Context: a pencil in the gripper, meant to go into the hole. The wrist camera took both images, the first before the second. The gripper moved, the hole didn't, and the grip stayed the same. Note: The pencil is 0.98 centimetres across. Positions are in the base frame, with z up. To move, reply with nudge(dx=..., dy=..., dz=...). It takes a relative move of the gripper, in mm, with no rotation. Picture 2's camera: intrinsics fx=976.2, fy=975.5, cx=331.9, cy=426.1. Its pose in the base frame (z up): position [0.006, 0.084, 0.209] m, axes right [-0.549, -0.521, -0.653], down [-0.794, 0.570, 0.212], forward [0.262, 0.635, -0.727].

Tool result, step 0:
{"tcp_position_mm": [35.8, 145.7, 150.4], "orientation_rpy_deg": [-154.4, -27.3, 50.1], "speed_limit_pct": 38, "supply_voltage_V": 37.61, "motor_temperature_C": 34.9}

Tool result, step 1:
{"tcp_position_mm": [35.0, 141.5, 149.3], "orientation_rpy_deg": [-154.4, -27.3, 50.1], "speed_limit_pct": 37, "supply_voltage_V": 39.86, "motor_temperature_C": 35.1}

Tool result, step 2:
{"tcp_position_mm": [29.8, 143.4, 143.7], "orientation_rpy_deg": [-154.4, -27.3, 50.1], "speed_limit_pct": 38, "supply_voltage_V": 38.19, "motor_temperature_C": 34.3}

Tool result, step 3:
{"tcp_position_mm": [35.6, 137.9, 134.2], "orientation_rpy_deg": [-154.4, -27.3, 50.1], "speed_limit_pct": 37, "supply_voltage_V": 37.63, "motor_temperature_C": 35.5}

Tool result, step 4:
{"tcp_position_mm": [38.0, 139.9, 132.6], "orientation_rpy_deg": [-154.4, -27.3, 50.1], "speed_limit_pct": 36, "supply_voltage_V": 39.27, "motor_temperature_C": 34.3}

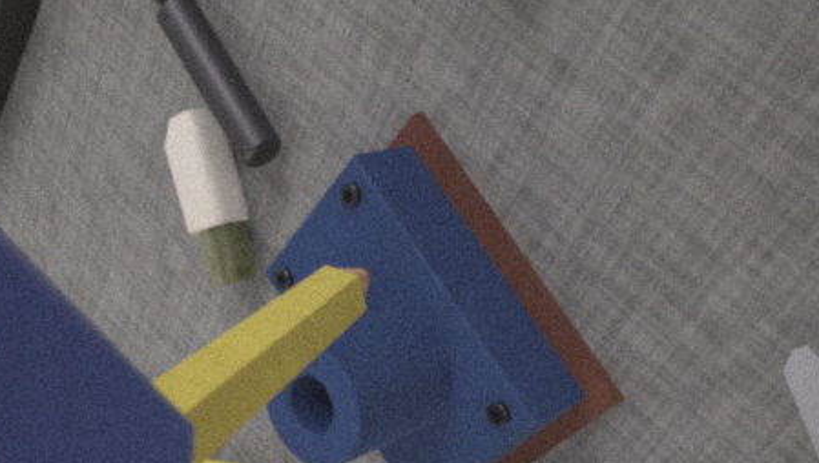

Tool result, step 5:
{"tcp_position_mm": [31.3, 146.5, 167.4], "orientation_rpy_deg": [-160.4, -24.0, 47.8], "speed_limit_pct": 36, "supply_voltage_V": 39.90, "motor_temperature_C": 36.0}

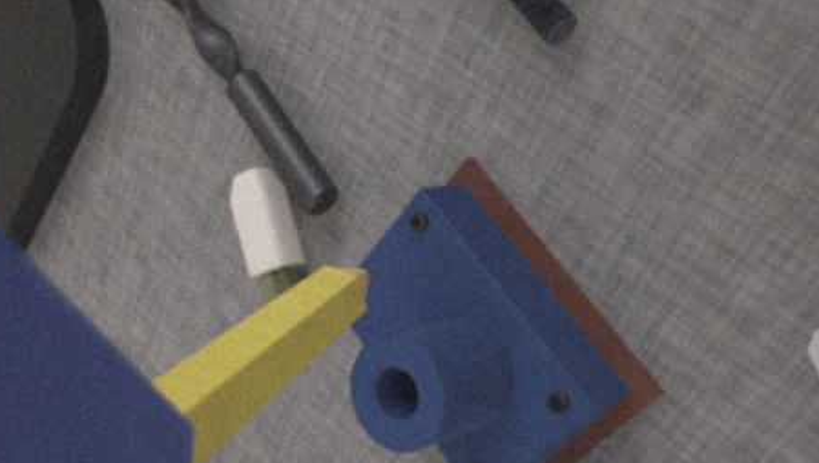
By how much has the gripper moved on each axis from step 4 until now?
[-6.7, 6.6, 34.8]

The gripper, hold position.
nudge(dx=0.0, dy=0.0, dz=0.0)
